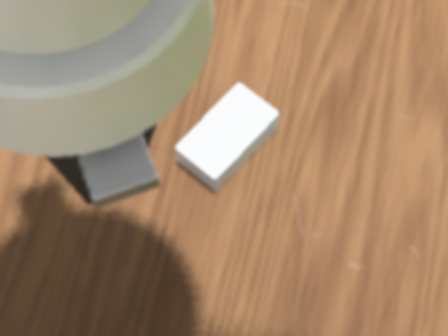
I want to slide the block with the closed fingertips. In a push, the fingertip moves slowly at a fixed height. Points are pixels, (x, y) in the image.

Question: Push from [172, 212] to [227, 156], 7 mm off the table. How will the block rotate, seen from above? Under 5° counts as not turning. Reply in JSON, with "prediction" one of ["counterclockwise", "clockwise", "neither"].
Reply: {"prediction": "counterclockwise"}
